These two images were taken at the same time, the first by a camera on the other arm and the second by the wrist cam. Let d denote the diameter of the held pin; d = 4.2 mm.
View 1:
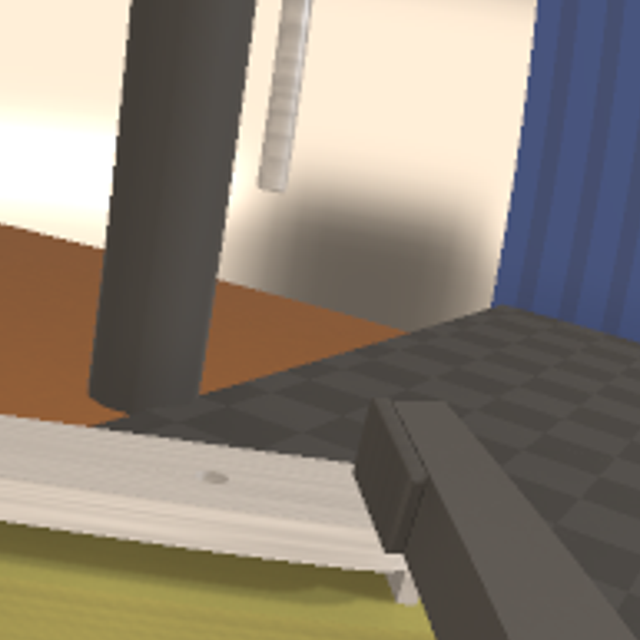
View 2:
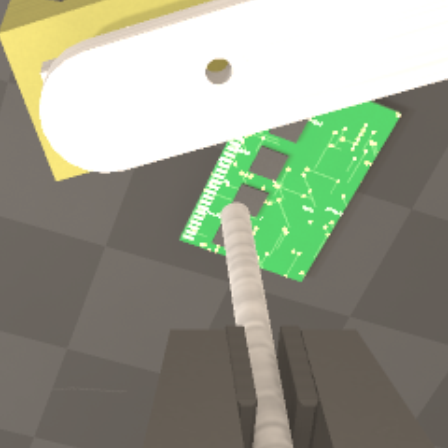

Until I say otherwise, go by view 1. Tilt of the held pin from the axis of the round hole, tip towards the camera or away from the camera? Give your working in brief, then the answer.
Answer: If it were straight, the held pin would be seen about 85° from end-on
It's seen about 89° from end-on
Its rear end leans 89 - 85 = 4° away from the camera, so its tip points towards the camera
Answer: towards

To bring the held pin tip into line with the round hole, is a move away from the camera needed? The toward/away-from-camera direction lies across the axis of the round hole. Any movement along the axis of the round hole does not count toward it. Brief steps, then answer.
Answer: View 1: tip at (270, 191), round hole at (211, 477)
View 2: tip at (234, 213), round hole at (218, 71)
Let g be the gap along the axis, d the offset away from view 1's camera, and s the offset to the right in view 1
s ≈ 2.0 mm
In view 1 it looks 39.3 mm out along the axis: 0.93 g + 0.36 d = 39.3
In view 2 it looks 20.1 mm out along the axis: 0.36 g + 0.93 d - 0.07 s = 20.1
Solving: g = 39.8 mm, d = 6.4 mm
Answer: no
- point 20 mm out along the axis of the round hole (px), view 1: (234, 338)
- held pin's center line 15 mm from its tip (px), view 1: (286, 82)
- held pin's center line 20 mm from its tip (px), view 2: (248, 298)
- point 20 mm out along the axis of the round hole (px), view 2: (229, 115)
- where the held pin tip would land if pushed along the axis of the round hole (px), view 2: (213, 108)
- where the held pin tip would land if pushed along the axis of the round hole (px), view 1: (227, 463)

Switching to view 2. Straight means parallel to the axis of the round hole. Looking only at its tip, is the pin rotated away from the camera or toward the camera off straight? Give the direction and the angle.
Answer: Toward the camera, 4°
